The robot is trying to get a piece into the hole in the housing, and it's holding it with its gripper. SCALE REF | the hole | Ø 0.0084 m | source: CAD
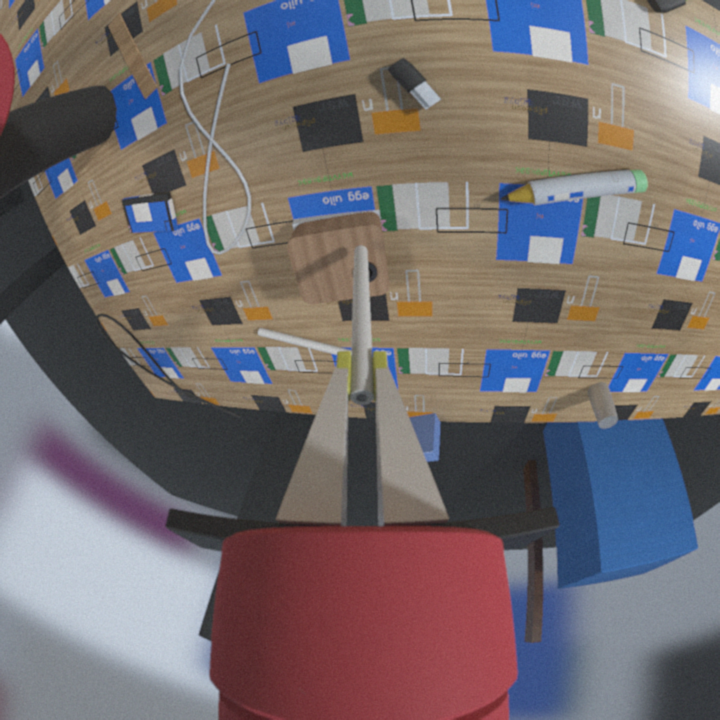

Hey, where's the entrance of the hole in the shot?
[366, 273]

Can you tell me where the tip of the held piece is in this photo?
[360, 251]

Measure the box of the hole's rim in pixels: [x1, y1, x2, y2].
[360, 268, 372, 278]

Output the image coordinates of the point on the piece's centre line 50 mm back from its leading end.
[361, 292]

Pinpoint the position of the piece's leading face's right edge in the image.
[367, 251]

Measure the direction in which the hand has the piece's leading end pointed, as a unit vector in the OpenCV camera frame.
[-0.01, -0.69, 0.72]

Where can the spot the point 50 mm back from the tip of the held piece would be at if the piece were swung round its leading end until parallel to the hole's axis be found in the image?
[361, 292]

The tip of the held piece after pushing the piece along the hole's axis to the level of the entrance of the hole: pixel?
[360, 244]

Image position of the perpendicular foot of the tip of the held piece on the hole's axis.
[366, 280]

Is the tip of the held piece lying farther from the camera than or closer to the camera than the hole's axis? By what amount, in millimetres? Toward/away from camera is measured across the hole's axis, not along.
Closer, 22 mm

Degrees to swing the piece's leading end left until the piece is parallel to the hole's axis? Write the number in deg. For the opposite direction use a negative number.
0

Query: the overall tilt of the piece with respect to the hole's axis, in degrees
0 degrees
